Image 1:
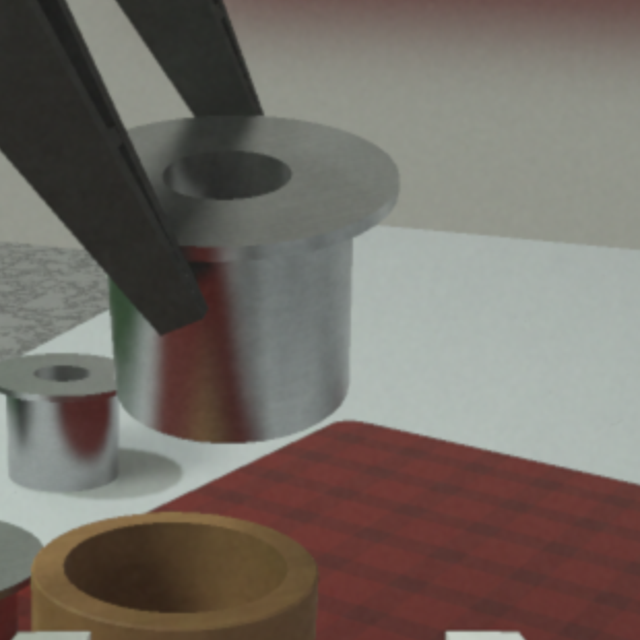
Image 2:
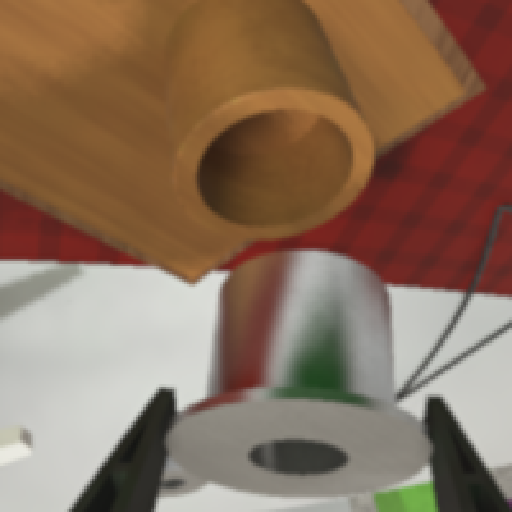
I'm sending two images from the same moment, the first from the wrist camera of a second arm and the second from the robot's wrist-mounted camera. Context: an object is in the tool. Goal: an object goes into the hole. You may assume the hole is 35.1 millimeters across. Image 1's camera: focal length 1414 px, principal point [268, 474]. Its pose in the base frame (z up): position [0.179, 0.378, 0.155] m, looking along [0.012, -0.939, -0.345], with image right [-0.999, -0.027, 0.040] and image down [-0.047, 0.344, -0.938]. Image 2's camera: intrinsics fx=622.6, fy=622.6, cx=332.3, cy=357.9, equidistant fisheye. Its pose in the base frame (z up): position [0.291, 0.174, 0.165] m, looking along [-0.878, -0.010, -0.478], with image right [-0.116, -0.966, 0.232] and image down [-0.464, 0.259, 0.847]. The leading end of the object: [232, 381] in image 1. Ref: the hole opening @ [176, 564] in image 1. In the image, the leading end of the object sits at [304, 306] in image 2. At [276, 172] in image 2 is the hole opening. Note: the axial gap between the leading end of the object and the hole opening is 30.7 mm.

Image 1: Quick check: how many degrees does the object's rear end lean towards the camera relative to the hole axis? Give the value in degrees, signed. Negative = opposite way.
14
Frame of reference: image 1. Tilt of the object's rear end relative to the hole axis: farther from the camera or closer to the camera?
closer
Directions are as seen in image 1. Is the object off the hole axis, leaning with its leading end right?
yes
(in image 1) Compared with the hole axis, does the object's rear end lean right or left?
left
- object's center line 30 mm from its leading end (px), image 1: [227, 191]
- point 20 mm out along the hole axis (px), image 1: [178, 444]
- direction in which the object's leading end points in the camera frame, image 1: [0.01, 0.83, 0.56]
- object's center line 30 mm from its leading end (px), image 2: [298, 446]
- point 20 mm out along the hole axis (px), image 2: [293, 239]
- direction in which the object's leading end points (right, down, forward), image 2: [0.01, -0.86, 0.50]
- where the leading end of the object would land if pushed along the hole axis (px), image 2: [276, 198]
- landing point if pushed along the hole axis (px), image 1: [226, 570]
